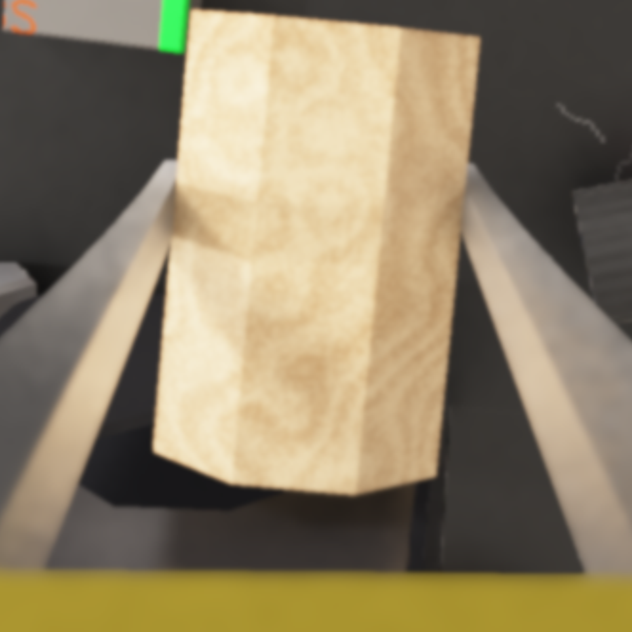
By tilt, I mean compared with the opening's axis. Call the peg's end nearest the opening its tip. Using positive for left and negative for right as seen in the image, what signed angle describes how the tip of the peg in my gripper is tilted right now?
6°
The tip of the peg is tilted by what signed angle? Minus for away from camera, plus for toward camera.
+6°
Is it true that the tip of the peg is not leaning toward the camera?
No
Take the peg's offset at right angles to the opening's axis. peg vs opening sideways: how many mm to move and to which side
11.4 mm, left
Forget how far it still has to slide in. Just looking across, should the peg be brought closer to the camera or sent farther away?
farther away
